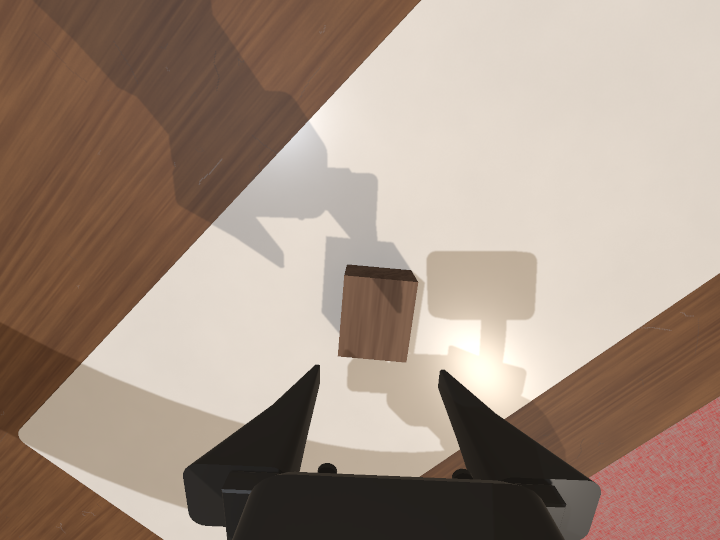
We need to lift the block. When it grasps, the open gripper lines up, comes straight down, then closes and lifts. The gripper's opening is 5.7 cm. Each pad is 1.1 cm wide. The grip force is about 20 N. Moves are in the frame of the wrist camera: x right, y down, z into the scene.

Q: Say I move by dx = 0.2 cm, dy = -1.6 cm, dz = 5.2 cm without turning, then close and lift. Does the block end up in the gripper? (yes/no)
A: yes
